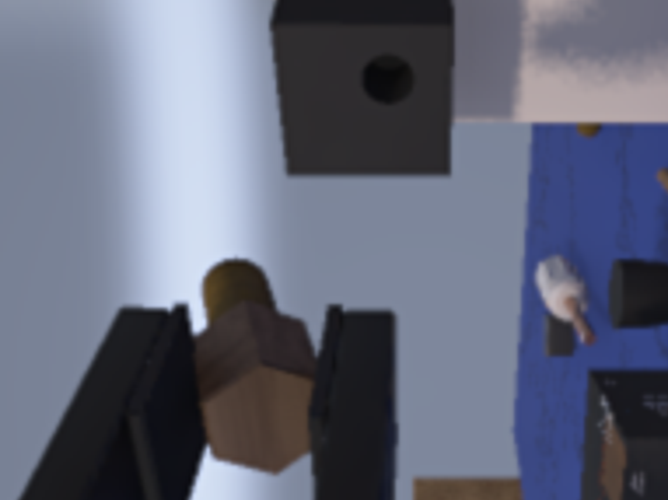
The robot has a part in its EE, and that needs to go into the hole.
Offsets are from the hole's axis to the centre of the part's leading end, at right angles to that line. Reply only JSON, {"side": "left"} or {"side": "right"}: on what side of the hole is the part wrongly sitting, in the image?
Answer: {"side": "left"}
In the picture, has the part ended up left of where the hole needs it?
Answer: Yes
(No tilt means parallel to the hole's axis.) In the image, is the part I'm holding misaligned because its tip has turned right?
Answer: No
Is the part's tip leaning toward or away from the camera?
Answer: It's leaning away from the camera.
